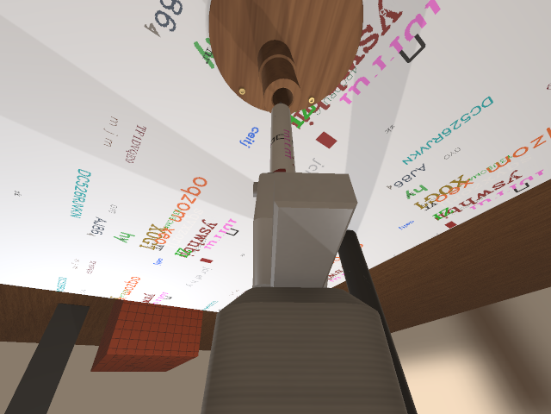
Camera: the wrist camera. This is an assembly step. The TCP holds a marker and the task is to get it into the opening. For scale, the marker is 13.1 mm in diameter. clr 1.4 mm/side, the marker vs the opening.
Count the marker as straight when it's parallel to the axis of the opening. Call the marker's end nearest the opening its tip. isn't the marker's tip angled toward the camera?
no

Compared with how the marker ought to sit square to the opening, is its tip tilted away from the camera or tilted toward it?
Away from the camera

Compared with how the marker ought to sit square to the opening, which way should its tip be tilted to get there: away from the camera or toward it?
Toward it

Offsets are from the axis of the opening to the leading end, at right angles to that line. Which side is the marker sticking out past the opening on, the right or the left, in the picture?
left

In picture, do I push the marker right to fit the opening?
Yes

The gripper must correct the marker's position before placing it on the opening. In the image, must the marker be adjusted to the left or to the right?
To the right

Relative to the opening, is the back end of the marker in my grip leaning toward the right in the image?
No

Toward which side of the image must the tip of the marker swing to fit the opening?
Left

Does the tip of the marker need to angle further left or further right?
Further left
